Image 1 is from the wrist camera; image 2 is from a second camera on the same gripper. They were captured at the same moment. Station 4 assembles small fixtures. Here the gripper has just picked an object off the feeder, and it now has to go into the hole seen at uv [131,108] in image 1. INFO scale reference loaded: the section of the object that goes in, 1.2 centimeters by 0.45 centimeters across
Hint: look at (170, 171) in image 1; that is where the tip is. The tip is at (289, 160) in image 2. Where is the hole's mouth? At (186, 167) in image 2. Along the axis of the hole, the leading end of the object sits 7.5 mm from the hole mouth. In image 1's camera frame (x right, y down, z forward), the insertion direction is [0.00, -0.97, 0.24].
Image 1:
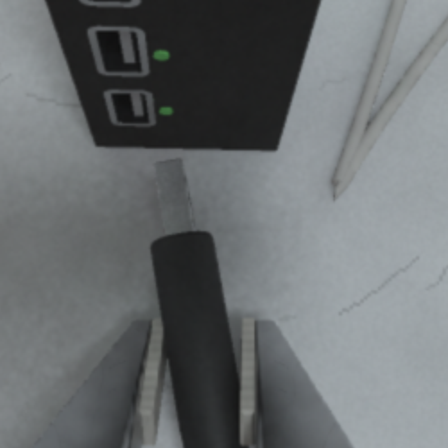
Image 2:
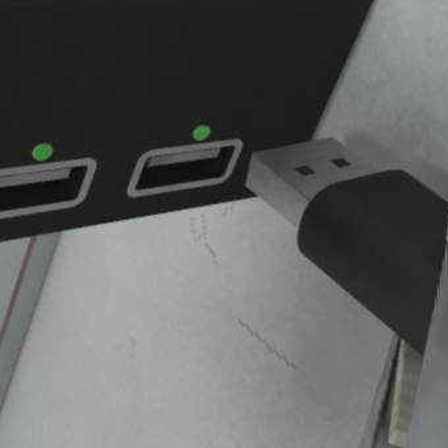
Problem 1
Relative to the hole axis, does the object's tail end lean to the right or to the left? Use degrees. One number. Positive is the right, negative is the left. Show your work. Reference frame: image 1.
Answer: Tip at (170, 171)
30 mm back along its center line: (202, 358)
If it were straight, that would be at (165, 362)
The difference has a component of 36.4 px to the right
At about 6.64 px/mm, that's 36.4 / 6.64 = 5.5 mm
Its tail end leans asin(5.5 / 30) = 11° that way, so its tip points to the left
Answer: 11
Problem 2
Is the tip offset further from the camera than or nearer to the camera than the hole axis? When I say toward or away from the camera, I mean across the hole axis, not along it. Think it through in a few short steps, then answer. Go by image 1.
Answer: Image 1: tip at (170, 171), hole at (131, 108)
Image 2: tip at (289, 160), hole at (186, 167)
Let g be the gap along the axis, d the offset away from image 1's camera, and s the offset to the right in image 1
s ≈ 6.4 mm
In image 1 it looks 9.6 mm out along the axis: 0.93 g + 0.36 d - 0.01 s = 9.6
In image 2 it looks 9.6 mm across the axis (right is positive): 0.66 d + 0.75 s = 9.6
Solving: g = 7.6 mm, d = 7.3 mm
Answer: Further
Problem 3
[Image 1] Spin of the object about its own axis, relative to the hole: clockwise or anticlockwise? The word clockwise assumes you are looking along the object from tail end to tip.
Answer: Anticlockwise
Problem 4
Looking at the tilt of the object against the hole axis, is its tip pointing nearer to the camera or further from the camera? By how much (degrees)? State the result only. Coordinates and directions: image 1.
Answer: Further, 1°
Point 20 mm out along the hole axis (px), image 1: (126, 236)
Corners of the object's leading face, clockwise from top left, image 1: (152, 162), (181, 157), (187, 180), (160, 185)
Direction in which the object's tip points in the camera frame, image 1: [-0.18, -0.95, 0.24]
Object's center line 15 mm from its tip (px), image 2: (370, 224)
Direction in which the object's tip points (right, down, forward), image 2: [-0.71, -0.45, 0.55]
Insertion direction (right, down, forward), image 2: [-0.65, -0.60, 0.46]
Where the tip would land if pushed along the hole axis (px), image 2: (254, 121)
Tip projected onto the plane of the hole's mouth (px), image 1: (171, 127)
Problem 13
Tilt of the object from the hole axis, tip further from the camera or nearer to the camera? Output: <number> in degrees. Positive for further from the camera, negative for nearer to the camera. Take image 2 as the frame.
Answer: 8
